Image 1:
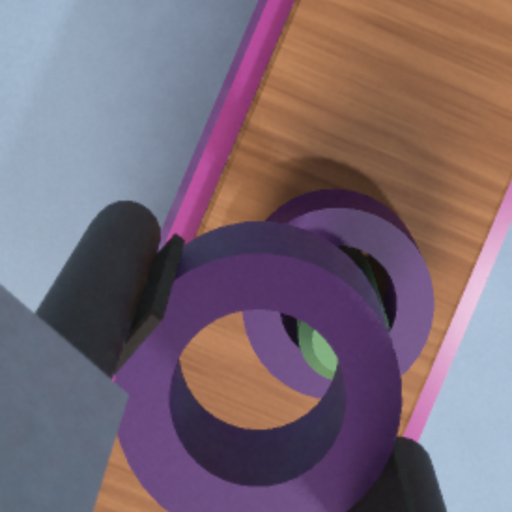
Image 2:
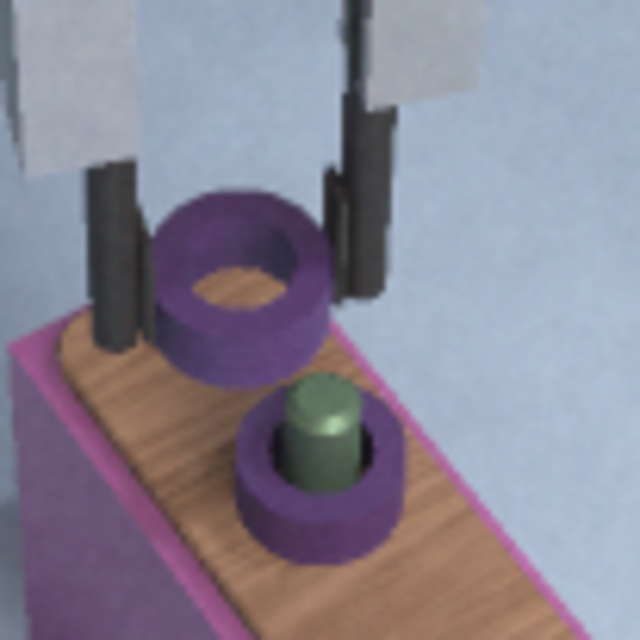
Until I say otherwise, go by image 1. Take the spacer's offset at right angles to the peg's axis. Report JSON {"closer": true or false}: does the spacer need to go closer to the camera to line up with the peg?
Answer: {"closer": false}
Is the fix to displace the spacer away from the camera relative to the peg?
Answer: Yes
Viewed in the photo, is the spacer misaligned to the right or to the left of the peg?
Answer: Left
